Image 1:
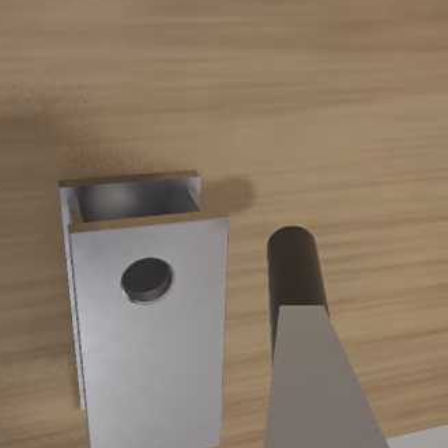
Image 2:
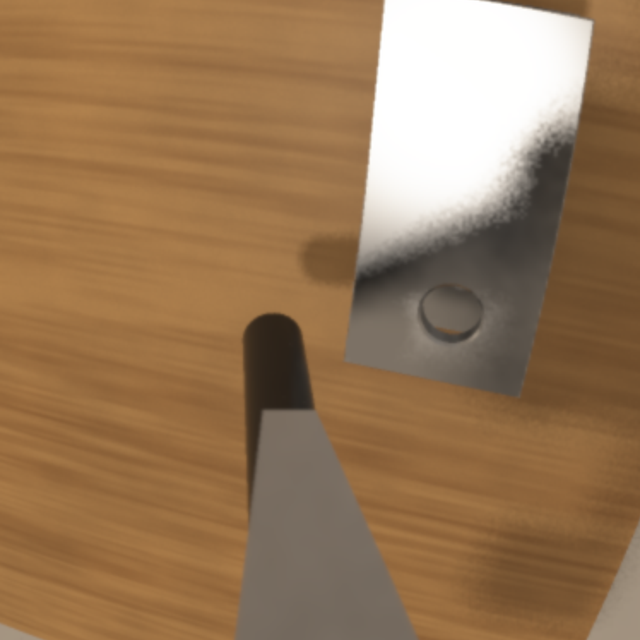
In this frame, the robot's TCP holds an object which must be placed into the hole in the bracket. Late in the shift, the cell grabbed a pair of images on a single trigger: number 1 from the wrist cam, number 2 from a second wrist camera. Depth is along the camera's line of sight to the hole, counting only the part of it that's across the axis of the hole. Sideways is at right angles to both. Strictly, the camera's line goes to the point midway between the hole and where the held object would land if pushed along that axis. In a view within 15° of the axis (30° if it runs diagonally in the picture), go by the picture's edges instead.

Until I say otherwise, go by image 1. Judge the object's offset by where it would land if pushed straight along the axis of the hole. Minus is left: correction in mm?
-41.1 mm
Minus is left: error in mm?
41.1 mm
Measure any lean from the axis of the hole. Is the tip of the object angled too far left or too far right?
Too far right
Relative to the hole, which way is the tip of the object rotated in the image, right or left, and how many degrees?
Right, 16.6 degrees
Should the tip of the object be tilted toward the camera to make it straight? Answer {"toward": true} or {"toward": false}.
{"toward": true}
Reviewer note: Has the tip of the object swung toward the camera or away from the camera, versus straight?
The tip has swung 9.7° away from the camera.
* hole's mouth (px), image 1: [148, 281]
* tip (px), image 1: [291, 248]
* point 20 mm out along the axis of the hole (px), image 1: [162, 319]
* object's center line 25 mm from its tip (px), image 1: [296, 293]
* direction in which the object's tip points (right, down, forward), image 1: [0.00, -0.48, 0.88]
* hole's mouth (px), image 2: [450, 315]
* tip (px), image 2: [272, 340]
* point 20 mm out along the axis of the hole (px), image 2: [443, 352]
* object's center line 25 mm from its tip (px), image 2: [278, 394]
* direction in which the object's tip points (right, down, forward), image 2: [0.00, -0.48, 0.88]
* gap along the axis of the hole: 9.3 mm
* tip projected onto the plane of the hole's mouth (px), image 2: [283, 324]
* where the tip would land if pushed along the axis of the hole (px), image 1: [280, 233]
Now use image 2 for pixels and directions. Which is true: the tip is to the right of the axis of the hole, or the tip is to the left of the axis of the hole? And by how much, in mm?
left, 36.6 mm
